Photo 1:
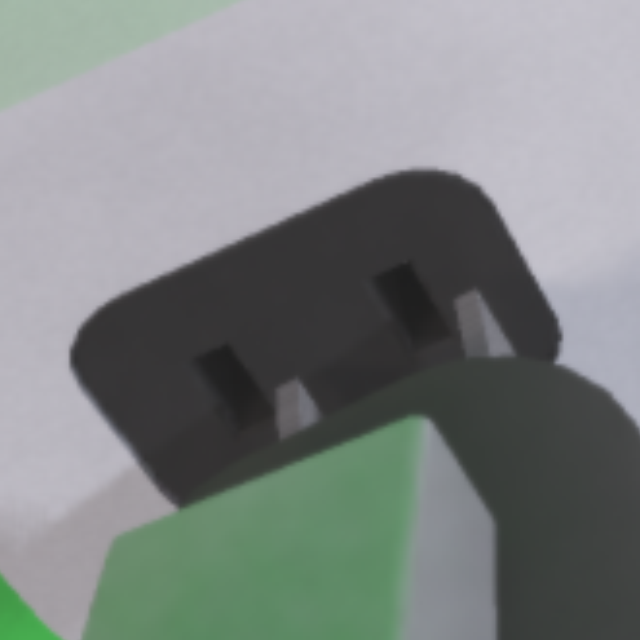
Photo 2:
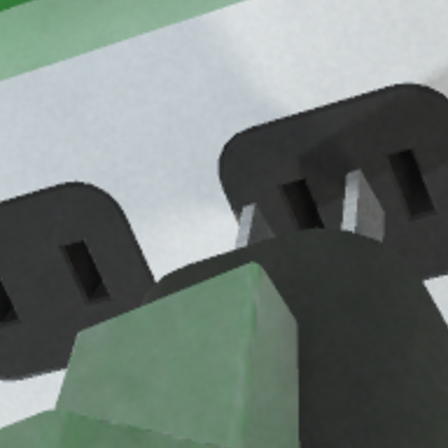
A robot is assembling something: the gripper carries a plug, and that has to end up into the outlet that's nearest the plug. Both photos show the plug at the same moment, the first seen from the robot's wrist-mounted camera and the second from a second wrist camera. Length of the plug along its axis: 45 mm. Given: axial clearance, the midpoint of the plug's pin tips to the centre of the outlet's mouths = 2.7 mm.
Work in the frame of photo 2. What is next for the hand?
Tilt the plug's tail end 7° left and 9° toward the camera, pivoting on its tip. Twist it 3° clockwise, as seen from its tail end. Move the plug 4 mm right and 1 mm toward the camera. Then push it straight in.
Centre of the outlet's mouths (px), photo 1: [322, 352]
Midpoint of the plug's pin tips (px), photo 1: [398, 371]
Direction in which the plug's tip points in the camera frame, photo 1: [-0.11, -0.34, 0.93]
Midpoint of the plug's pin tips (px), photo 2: [313, 207]
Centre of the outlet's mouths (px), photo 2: [357, 198]
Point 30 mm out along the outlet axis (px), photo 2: [310, 363]
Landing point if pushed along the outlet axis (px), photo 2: [317, 195]
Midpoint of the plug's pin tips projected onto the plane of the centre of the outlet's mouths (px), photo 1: [390, 341]
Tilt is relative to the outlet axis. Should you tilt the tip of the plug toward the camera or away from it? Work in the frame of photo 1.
toward
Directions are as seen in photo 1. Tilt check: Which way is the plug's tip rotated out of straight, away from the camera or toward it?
The tip is rotated 12° away from the camera.
